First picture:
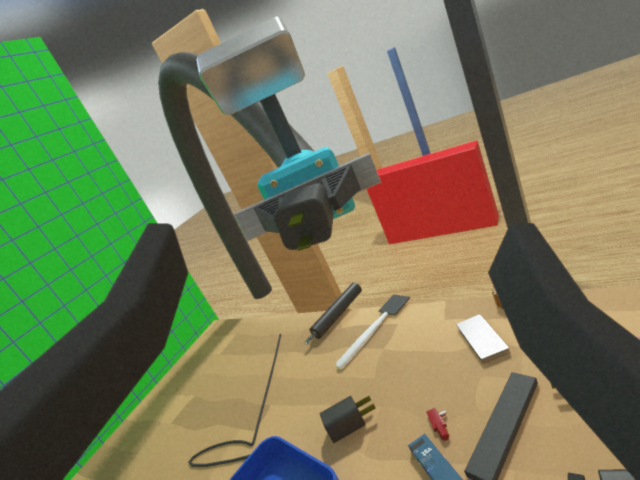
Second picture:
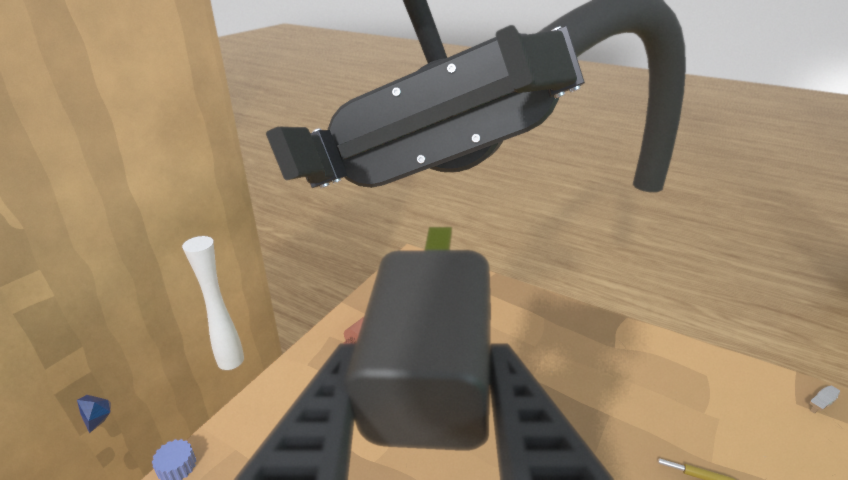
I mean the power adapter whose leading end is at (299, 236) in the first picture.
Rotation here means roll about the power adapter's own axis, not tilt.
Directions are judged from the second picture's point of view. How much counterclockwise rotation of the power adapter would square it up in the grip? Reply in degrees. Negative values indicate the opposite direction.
-5.9
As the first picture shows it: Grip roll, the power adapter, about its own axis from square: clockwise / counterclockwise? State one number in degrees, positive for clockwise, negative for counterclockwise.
+5.9
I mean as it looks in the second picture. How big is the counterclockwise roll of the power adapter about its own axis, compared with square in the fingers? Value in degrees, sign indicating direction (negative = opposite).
+5.9
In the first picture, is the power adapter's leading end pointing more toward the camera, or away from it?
toward
